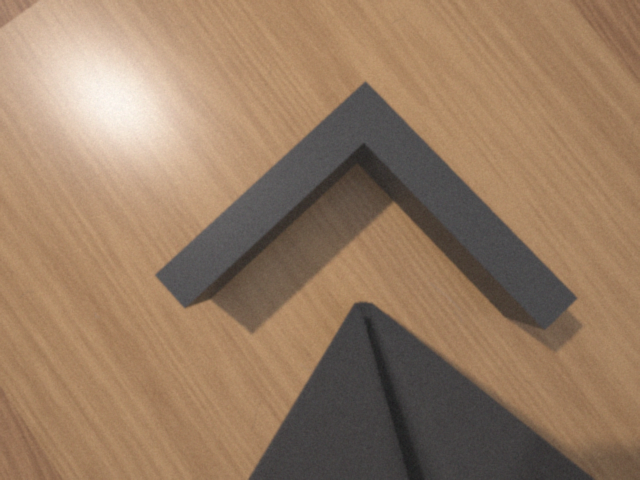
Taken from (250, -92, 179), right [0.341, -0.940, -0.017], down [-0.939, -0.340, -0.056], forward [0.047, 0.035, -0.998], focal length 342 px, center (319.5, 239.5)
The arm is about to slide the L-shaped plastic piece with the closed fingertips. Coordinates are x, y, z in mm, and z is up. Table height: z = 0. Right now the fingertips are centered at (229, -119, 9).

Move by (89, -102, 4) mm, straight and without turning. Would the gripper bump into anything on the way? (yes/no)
yes

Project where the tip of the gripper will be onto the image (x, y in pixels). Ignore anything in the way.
(626, 217)

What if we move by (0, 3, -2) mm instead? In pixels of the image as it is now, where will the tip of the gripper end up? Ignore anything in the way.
(356, 314)
